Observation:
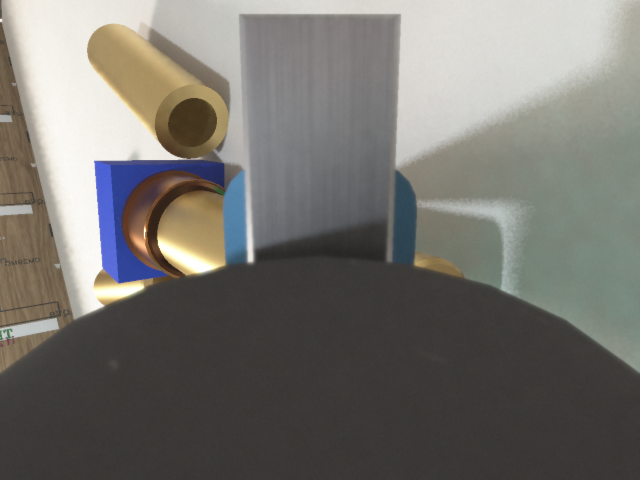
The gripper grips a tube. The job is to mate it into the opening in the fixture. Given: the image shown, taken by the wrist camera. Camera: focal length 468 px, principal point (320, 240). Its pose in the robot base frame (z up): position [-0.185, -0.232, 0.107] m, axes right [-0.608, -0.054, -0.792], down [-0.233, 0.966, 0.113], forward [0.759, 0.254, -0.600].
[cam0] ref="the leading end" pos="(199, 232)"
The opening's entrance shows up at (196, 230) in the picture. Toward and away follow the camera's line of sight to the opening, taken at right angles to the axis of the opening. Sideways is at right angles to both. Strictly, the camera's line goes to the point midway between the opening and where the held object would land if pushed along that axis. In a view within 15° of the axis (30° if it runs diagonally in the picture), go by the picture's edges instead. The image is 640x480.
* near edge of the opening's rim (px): (155, 212)
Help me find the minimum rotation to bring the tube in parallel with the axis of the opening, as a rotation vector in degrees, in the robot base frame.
[0, -1, 0]
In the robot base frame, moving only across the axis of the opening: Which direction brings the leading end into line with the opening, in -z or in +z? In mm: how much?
-z, 1.4 mm
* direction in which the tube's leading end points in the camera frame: [-0.59, -0.20, 0.78]
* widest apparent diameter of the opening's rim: 91 px
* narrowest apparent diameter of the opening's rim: 83 px
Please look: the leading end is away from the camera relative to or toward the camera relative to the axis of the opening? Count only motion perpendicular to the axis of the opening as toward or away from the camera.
toward
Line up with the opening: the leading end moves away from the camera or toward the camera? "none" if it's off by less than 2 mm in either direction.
none
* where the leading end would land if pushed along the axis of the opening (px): (193, 229)
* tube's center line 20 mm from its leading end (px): (217, 240)
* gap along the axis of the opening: 6.8 mm
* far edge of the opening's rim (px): (232, 246)
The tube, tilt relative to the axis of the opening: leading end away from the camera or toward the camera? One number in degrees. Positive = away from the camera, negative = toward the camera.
1.0
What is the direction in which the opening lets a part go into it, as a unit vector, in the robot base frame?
[1.00, 0.04, 0.00]
